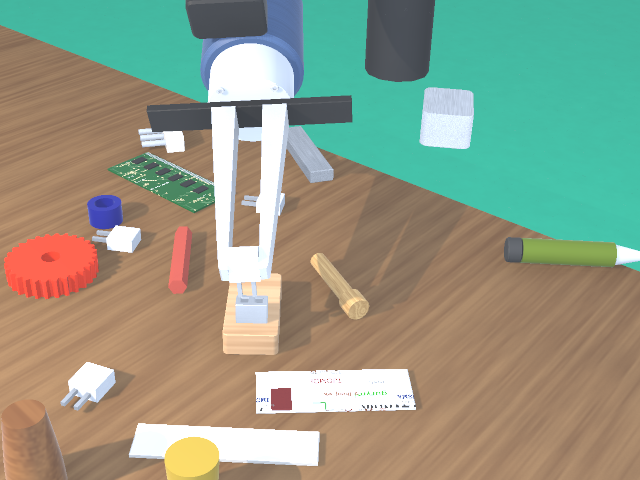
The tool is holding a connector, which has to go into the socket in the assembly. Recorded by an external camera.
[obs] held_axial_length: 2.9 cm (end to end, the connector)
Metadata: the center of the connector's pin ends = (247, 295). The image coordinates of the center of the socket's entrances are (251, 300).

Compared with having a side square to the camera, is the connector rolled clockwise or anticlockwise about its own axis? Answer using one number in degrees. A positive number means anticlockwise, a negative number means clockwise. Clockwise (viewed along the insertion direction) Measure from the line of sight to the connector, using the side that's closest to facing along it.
-7

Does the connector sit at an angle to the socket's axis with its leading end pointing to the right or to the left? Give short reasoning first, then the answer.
Leading end at (247, 295)
20 mm back along its center line: (244, 265)
If it were straight, that would be at (247, 266)
The difference has a component of 2.8 px to the left
At about 1.83 px/mm, that's 2.8 / 1.83 = 1.5 mm
Its upper end leans asin(1.5 / 20) = 4° that way, so its leading end points to the right
Final answer: Right

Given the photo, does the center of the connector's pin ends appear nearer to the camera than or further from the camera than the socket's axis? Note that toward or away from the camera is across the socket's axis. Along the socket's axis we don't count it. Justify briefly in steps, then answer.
Leading end at (247, 295), socket at (251, 300)
Gap along the axis ≈ 5.8 mm
Pushed straight in, it lands at (247, 304)
Its miss has a component of 4.2 px nearer to the camera
Scale that way ≈ 1.04 px/mm
Offset = 4.2 / 1.04 = 4.0 mm
Final answer: Nearer

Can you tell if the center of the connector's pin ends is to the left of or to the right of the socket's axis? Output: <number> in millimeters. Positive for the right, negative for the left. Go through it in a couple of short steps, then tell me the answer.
Leading end at (247, 295), socket at (251, 300)
Gap along the axis ≈ 5.8 mm
Pushed straight in, it lands at (247, 304)
Its miss has a component of 3.9 px to the left
Scale that way ≈ 1.77 px/mm
Offset = 3.9 / 1.77 = 2.2 mm
Final answer: -2.2

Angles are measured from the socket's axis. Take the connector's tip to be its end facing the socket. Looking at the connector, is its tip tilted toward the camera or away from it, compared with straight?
toward

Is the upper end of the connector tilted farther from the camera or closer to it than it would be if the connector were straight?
farther

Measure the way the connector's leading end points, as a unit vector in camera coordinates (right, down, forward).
[0.05, 0.87, 0.49]

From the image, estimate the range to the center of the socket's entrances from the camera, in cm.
49.5 cm

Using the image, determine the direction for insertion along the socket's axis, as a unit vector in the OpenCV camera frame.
[-0.03, 0.85, 0.53]

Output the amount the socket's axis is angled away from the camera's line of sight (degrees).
54
